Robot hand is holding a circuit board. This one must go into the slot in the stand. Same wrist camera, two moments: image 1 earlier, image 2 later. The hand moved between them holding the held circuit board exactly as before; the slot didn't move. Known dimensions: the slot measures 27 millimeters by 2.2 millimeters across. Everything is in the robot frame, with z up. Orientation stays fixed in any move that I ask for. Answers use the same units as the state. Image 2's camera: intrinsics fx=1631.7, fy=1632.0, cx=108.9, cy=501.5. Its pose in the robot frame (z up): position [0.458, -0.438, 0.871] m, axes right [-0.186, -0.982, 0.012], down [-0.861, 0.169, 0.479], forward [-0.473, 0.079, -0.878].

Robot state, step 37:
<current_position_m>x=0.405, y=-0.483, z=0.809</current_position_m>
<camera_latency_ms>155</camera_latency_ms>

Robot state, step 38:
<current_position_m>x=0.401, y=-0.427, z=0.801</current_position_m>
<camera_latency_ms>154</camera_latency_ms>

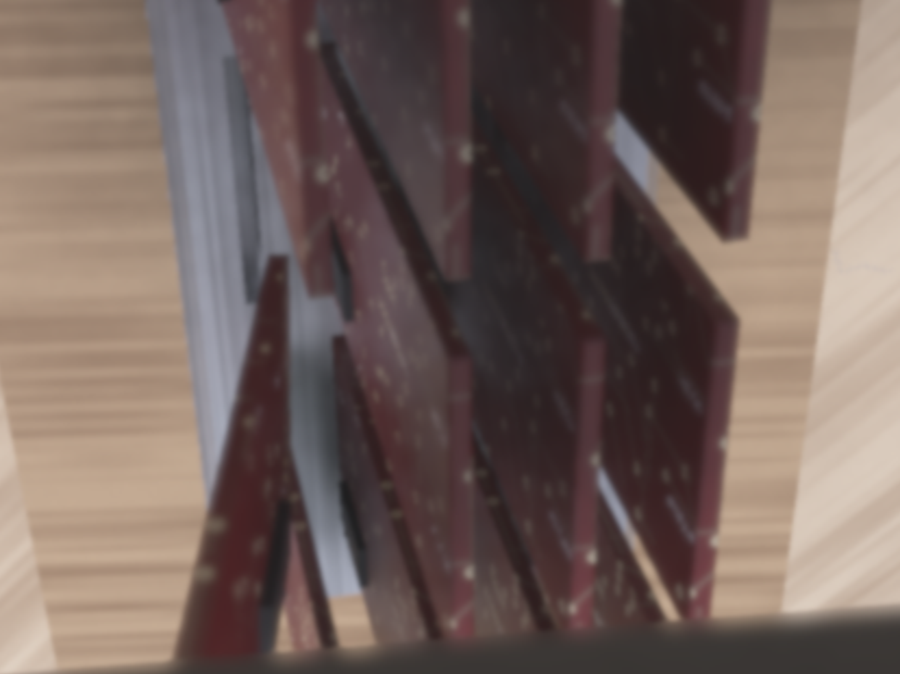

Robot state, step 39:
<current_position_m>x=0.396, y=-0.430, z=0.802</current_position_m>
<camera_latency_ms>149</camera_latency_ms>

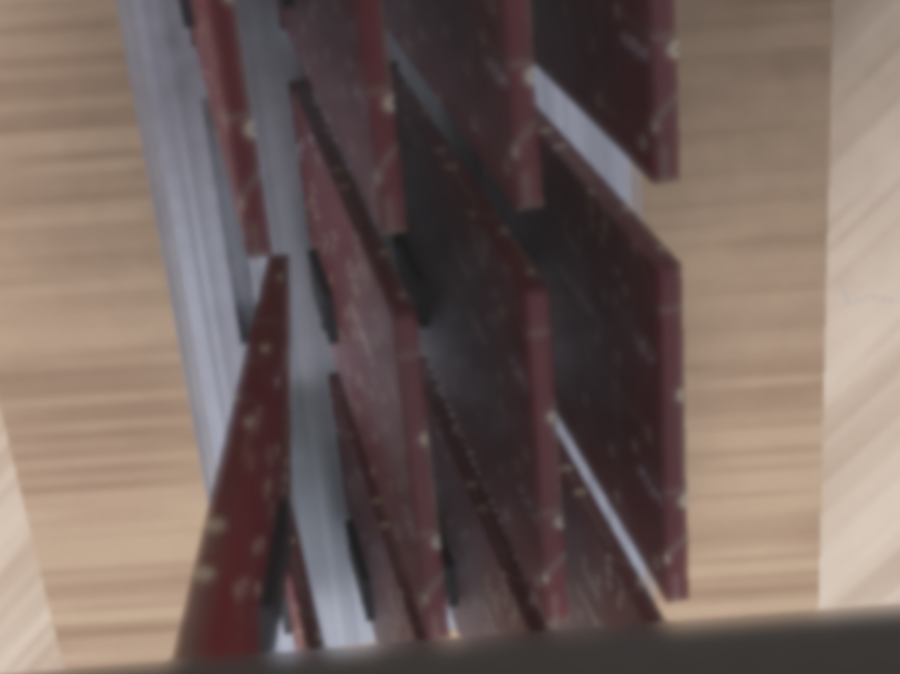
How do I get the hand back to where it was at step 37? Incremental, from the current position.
x=0.009, y=-0.053, z=0.007
